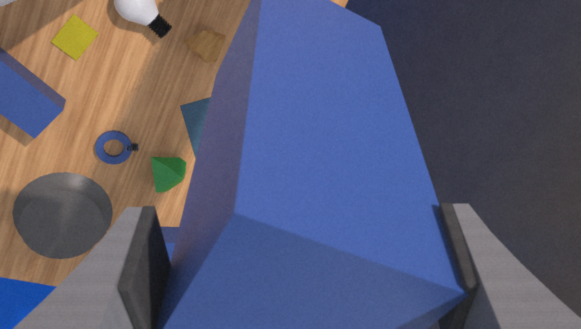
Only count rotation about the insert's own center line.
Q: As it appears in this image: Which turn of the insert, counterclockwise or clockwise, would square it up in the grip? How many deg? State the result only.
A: 27.8° counterclockwise
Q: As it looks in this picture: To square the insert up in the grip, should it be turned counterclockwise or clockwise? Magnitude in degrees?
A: 27.8° counterclockwise
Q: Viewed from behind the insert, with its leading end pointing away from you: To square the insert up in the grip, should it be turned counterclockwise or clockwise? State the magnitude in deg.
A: 27.8° counterclockwise
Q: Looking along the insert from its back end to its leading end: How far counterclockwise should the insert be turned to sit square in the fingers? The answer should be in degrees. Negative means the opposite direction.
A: 27.8
